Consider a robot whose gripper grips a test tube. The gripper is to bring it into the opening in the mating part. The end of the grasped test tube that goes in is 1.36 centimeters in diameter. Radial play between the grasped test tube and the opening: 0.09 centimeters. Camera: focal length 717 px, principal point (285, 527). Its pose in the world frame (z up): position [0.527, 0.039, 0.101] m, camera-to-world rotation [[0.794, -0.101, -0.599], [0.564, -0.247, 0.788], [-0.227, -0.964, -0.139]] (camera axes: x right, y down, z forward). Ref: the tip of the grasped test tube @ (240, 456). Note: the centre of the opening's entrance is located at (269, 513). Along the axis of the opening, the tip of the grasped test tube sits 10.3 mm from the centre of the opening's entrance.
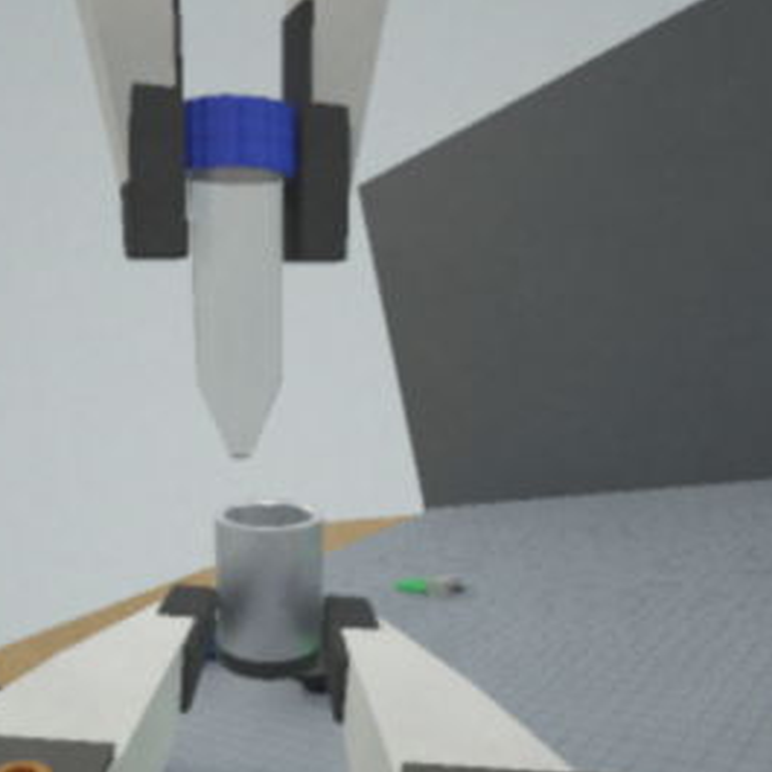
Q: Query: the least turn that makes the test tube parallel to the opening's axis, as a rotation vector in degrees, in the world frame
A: [0, 0, 0]
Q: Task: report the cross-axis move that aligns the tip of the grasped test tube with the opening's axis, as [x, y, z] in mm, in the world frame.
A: [2.4, 4.5, -0.7]
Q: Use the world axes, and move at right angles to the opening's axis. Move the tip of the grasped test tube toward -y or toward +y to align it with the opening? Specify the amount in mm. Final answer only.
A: +y, 4 mm
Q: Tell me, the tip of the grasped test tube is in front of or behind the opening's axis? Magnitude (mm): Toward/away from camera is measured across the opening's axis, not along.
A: In front, 2 mm
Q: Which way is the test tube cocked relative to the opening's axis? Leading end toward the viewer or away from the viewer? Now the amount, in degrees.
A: 0.0 degrees
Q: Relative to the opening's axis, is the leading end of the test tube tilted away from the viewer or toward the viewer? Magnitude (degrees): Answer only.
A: 0.0 degrees
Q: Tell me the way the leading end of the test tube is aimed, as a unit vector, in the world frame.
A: [-0.28, 0.00, -0.96]
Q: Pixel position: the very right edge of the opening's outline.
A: (313, 512)
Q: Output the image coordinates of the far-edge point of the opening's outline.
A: (268, 501)
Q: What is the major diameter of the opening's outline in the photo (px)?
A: 89 px
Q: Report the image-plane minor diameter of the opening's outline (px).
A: 25 px
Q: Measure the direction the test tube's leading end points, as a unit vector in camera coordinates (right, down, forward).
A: [0.00, 0.95, 0.30]
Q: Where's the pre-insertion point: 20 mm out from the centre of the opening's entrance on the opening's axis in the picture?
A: (268, 395)
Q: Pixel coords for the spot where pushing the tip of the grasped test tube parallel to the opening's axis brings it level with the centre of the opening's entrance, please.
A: (241, 516)
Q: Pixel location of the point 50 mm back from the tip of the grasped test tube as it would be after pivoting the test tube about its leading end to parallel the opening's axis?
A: (234, 113)
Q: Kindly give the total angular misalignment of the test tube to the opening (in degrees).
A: 0.0 degrees
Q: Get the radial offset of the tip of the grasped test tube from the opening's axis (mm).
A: 5 mm
